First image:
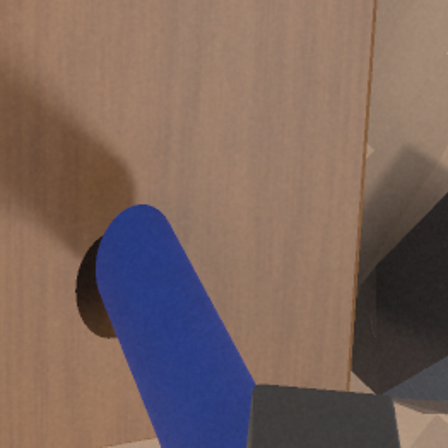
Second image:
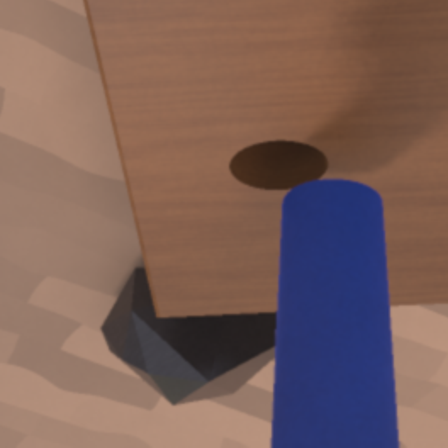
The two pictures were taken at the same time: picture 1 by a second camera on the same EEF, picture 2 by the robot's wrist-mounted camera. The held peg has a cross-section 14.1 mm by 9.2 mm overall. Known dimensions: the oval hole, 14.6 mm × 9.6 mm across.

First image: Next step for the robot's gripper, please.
Roll the held peg 3° counterclockwise, as seen from its rear end. Move the held peg 3.3 mm left and 7.1 mm to the far side. Then slide it straight in.
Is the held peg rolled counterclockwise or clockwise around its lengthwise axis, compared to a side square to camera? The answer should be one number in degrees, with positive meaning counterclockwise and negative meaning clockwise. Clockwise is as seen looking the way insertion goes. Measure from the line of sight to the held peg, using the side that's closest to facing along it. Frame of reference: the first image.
-26
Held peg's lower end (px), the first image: (135, 261)
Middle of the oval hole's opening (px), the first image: (115, 285)
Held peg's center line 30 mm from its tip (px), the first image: (210, 420)
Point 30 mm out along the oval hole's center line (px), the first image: (182, 437)
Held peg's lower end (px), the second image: (332, 203)
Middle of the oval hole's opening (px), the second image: (278, 165)
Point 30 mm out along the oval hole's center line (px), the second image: (270, 325)
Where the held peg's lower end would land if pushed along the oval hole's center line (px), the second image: (331, 164)
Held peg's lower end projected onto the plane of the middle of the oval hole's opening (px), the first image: (119, 226)
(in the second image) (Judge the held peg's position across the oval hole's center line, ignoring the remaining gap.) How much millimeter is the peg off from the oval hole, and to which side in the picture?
7.8 mm to the right
